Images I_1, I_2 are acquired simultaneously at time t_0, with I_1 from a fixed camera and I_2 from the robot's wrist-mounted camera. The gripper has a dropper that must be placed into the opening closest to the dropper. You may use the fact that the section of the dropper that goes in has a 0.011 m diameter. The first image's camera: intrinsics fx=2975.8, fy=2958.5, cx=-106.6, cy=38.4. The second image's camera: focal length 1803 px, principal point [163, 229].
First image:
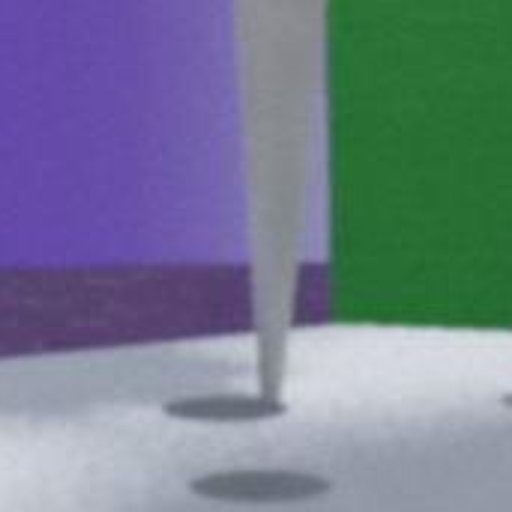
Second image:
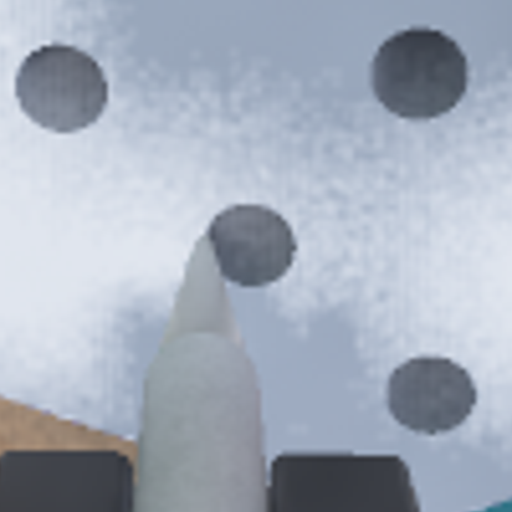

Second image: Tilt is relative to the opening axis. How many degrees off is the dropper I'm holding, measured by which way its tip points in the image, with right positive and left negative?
-4°

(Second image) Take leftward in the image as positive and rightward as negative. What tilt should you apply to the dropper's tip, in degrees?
-4°

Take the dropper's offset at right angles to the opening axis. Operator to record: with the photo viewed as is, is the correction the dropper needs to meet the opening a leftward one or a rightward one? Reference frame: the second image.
Rightward

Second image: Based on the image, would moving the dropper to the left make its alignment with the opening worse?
Yes

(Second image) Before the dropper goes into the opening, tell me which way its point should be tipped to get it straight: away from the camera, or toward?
Toward

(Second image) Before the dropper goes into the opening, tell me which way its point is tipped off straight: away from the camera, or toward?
Away
